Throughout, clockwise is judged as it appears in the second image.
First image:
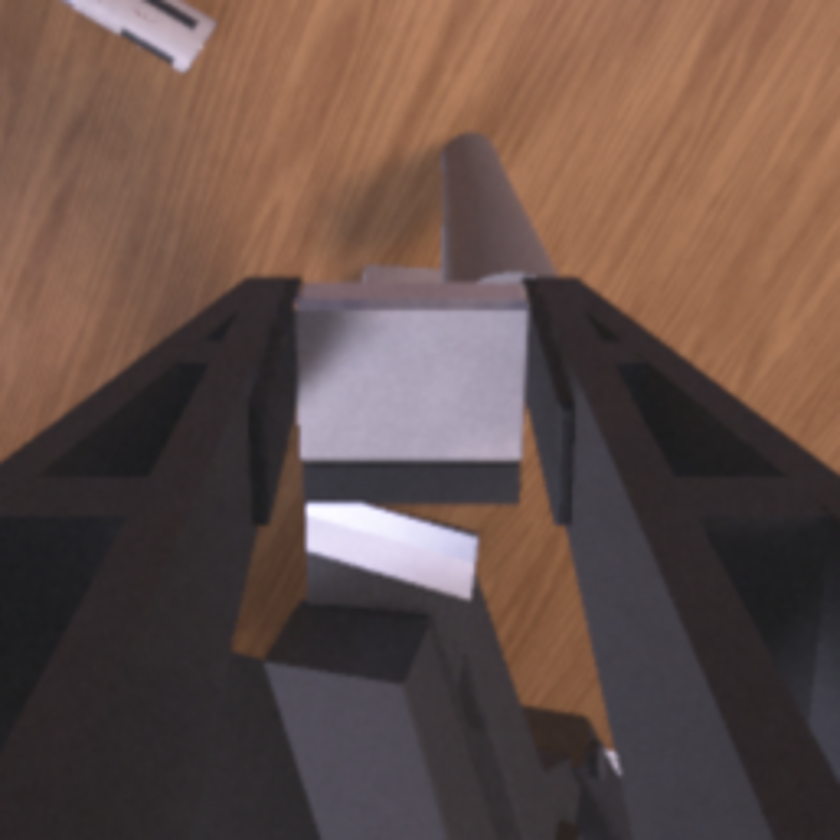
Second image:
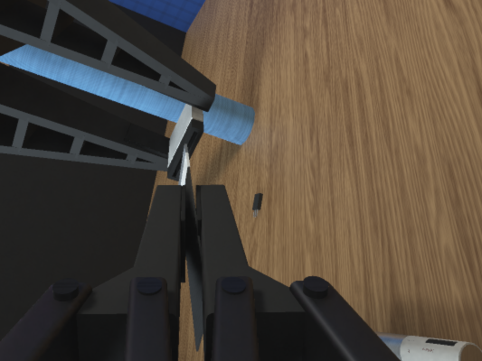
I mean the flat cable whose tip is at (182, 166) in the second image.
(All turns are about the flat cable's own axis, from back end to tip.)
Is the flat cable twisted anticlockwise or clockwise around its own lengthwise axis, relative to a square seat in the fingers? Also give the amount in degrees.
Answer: 7° clockwise
